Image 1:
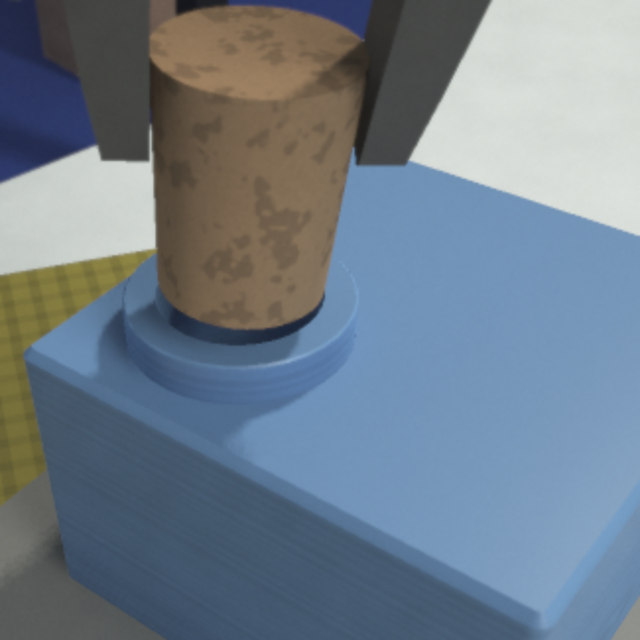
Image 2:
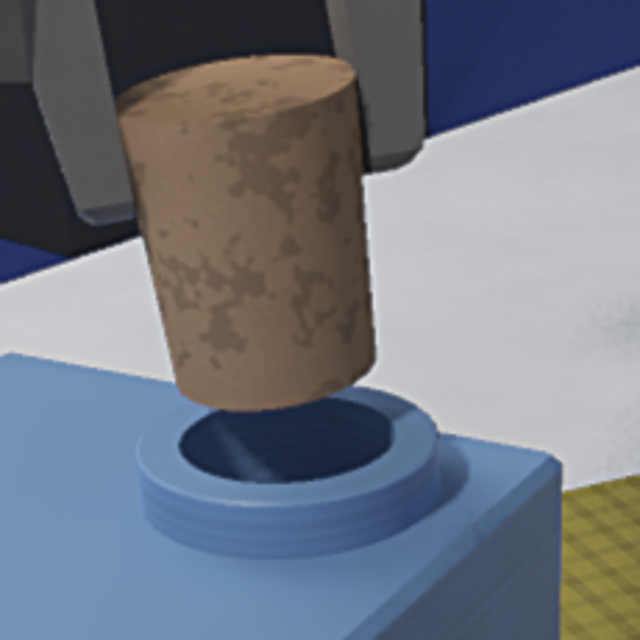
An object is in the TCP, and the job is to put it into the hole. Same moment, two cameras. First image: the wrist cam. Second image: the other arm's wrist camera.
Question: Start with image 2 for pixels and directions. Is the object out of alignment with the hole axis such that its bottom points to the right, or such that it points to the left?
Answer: Right

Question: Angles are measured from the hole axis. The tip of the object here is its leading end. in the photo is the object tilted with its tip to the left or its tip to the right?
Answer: right

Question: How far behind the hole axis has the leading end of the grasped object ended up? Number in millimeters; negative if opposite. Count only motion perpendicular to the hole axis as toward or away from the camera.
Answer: +6.2

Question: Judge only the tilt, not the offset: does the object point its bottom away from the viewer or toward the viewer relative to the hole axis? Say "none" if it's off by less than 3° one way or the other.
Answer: none

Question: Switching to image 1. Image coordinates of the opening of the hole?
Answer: [239, 292]

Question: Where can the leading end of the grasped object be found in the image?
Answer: [241, 278]

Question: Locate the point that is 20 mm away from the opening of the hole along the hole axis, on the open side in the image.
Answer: [237, 183]

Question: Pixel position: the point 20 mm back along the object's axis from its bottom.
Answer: [250, 160]

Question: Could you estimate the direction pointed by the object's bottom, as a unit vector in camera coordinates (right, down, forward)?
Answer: [-0.04, 0.70, 0.72]

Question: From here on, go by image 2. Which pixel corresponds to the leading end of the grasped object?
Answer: [276, 368]

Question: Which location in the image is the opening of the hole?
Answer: [287, 437]

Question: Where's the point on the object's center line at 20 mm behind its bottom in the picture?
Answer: [253, 217]

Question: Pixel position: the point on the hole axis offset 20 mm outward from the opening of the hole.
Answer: [277, 287]

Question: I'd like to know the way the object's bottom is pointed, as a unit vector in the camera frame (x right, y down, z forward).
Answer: [0.13, 0.85, 0.51]

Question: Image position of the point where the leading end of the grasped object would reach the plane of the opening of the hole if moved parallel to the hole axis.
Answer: [279, 419]

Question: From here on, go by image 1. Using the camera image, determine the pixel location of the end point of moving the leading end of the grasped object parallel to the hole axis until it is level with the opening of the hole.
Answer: [242, 315]
